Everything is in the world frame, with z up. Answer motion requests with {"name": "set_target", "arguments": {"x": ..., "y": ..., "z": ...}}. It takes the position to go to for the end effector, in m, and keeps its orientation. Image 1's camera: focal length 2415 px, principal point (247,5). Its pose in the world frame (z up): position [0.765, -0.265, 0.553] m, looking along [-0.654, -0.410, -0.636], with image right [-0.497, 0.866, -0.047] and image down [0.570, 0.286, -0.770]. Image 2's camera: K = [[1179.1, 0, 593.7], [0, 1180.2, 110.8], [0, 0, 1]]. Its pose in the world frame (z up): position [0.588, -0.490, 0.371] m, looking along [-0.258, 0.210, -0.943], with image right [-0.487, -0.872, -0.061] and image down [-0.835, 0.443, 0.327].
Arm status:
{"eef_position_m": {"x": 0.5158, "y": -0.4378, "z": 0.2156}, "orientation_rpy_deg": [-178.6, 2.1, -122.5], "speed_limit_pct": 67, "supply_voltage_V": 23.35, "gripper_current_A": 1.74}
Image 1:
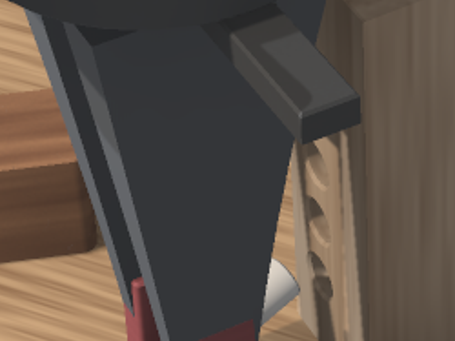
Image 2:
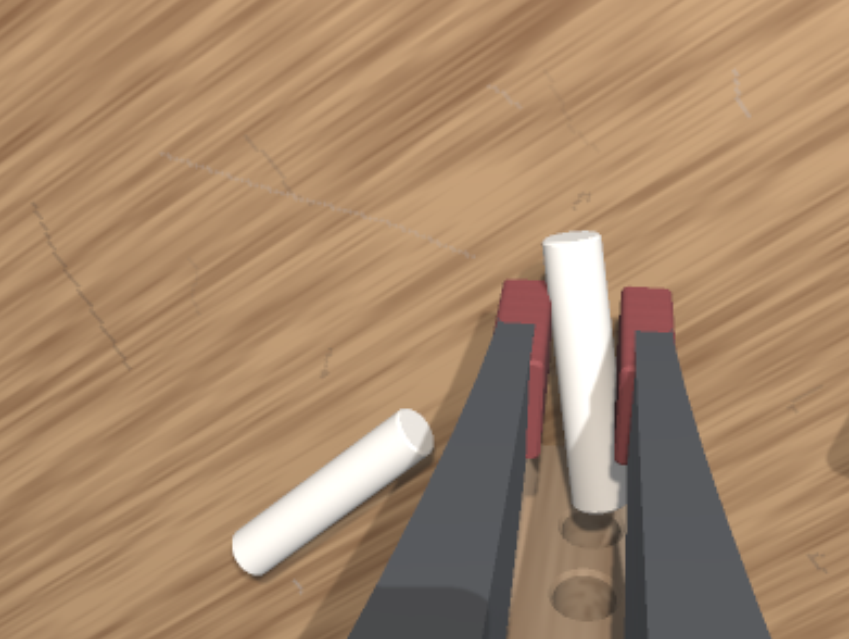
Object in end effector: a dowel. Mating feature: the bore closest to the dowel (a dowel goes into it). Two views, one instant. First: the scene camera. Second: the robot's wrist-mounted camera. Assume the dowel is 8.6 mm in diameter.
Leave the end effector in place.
{"name": "set_target", "arguments": {"x": 0.5158, "y": -0.4378, "z": 0.2156}}

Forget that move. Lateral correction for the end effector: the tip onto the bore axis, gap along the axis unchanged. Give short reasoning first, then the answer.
Now at {"x": 0.5158, "y": -0.4378, "z": 0.2156}
Move by {"x": 0.0007, "y": 0.0011, "z": -0.0026}
x: 0.5158 + 0.0007 = 0.5165
y: -0.4378 + 0.0011 = -0.4367
z: 0.2156 - 0.0026 = 0.2130
Answer: {"name": "set_target", "arguments": {"x": 0.5165, "y": -0.4367, "z": 0.2130}}
